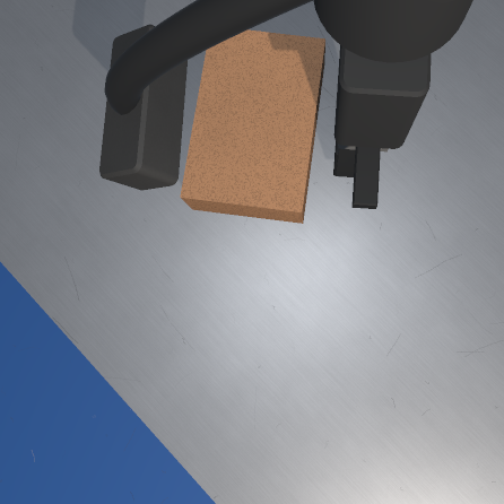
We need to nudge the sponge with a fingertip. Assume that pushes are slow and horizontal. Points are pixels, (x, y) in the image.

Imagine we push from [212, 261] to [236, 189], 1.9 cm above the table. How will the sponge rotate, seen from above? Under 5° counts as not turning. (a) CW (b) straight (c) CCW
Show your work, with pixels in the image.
In the image, it goes mostly up.
The center of mass is at [257, 126]. Projected to the push's height, it's at [256, 122].
The push's line passes through the center of mass.
Pushing up, through the center of mass, slides it with almost no turn.
Answer: b
